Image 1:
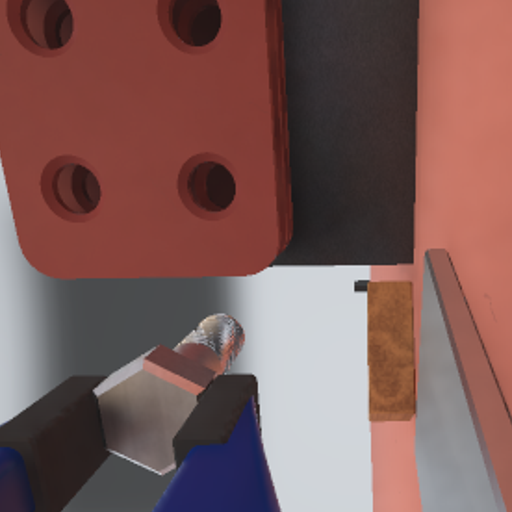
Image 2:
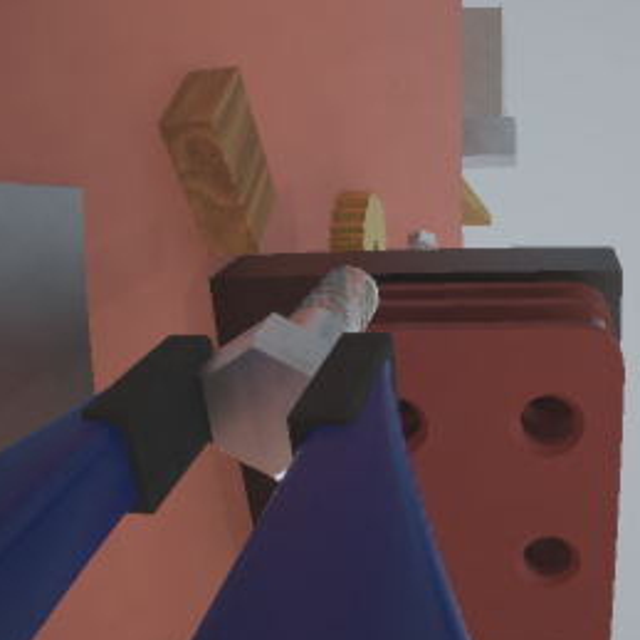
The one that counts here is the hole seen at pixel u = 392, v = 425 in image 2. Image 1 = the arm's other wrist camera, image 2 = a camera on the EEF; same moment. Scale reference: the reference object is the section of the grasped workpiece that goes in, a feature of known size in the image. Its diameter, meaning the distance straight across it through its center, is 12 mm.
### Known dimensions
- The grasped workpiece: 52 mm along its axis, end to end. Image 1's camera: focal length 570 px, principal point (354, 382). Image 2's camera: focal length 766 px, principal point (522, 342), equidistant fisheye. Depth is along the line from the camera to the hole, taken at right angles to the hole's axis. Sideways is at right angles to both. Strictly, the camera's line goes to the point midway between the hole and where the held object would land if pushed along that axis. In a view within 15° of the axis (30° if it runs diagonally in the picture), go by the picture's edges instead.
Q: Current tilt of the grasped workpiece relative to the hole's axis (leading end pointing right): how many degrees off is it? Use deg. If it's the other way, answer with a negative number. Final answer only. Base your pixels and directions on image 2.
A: 0
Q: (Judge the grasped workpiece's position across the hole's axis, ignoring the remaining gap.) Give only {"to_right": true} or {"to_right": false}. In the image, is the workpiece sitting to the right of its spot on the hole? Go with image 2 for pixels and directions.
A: {"to_right": false}
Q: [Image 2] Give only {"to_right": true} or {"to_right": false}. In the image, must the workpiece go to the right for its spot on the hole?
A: {"to_right": true}
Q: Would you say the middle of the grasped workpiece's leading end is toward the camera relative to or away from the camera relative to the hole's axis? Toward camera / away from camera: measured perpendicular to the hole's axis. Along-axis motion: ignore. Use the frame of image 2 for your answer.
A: toward
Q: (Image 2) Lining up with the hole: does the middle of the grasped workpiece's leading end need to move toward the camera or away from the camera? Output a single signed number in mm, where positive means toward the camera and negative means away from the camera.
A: -29.0
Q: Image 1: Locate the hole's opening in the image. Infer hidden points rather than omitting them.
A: (209, 187)
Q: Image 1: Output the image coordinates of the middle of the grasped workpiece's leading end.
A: (222, 335)
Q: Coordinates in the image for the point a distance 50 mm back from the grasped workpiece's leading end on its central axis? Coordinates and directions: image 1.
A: (155, 416)
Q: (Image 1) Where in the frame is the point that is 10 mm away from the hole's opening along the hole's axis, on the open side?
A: (199, 188)
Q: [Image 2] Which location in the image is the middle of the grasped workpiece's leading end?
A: (349, 295)
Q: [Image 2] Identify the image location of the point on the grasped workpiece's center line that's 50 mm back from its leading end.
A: (268, 406)
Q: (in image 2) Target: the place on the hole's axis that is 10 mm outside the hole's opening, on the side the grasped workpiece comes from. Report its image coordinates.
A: (384, 446)
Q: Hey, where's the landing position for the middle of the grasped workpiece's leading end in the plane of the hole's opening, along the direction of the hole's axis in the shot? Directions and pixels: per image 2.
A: (365, 274)
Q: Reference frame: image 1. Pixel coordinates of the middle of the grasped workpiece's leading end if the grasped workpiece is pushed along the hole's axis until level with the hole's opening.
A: (233, 321)
